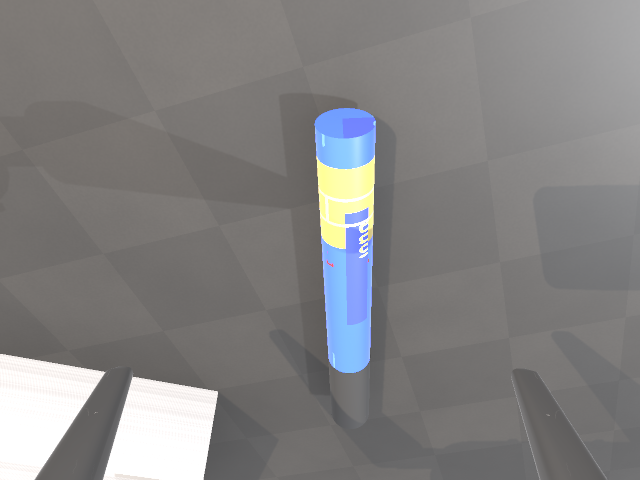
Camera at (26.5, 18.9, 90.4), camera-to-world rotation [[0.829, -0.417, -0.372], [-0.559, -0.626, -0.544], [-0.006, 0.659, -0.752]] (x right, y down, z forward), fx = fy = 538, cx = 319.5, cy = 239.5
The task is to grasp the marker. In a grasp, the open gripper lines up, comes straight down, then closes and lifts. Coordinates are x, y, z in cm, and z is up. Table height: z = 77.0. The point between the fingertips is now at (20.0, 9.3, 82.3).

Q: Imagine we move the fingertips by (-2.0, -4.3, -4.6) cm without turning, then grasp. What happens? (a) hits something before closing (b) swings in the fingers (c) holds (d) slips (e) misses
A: c
